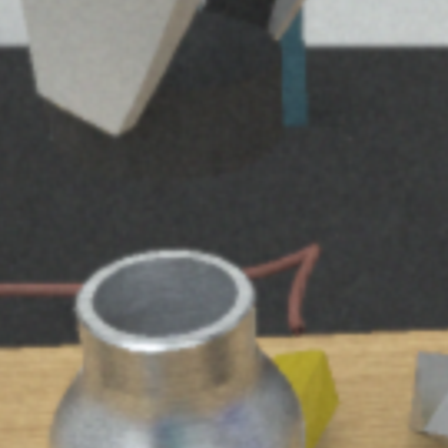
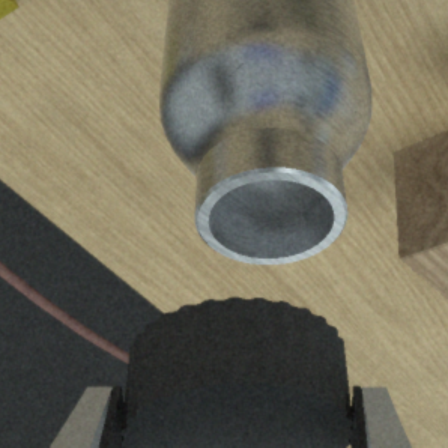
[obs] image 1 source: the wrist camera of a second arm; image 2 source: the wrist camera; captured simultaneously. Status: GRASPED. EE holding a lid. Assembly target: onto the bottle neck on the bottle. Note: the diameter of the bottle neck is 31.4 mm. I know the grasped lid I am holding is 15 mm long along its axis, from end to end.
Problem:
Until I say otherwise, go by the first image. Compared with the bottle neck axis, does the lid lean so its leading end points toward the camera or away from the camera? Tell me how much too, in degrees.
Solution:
0.0 degrees
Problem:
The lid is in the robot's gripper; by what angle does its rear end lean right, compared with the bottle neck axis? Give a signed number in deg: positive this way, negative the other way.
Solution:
0.0
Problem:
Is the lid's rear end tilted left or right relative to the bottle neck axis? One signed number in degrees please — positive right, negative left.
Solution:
0.0
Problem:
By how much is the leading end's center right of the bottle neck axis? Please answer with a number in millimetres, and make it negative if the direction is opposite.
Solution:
3.3
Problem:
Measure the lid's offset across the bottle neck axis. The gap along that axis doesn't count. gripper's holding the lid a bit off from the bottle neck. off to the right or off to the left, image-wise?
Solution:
to the right
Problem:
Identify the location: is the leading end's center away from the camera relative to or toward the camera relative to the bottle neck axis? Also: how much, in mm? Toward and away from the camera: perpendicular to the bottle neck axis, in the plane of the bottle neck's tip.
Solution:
away, 6.3 mm
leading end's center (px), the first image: x=170, y=130
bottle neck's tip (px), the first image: x=166, y=294
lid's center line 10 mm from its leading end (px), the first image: x=165, y=73
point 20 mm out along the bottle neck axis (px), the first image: x=156, y=196
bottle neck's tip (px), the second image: x=271, y=221
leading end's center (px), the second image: x=238, y=357
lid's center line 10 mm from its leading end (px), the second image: x=238, y=412
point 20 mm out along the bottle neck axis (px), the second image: x=275, y=307
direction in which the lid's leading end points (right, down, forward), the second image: [-0.05, -0.67, 0.74]
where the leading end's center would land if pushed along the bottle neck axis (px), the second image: x=237, y=225
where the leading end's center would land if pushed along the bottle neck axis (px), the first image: x=182, y=274
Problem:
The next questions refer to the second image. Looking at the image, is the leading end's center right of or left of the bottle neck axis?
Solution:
left
